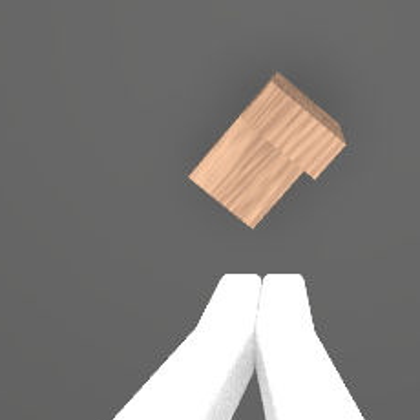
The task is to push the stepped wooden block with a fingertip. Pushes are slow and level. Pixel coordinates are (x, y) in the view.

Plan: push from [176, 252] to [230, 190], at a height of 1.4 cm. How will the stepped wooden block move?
It slides along with almost no turn.
